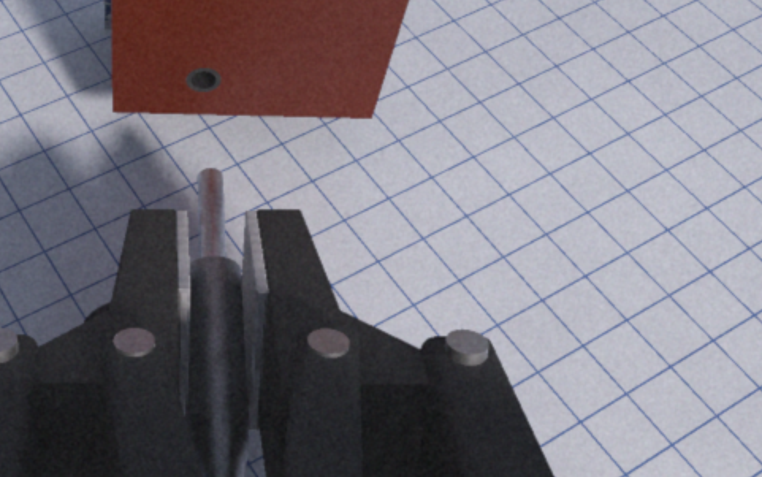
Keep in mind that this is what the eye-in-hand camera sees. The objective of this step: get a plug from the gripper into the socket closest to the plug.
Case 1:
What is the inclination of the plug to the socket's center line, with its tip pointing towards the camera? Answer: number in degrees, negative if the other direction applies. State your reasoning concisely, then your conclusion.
If it were straight, the plug would be seen about 53° from end-on
It's seen about 53° from end-on
Its rear end leans 53 - 53 = 0°
=> 0

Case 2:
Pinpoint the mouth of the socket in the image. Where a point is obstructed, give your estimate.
[203, 80]

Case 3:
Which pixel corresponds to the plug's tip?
[210, 173]

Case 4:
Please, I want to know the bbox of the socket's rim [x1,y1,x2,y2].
[191, 71, 216, 88]

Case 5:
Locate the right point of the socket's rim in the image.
[216, 79]

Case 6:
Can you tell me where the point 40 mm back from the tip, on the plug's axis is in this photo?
[217, 410]

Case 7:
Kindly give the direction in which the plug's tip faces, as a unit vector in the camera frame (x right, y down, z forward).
[0.01, -0.82, 0.57]

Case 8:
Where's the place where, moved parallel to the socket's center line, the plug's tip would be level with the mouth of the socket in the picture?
[207, 76]
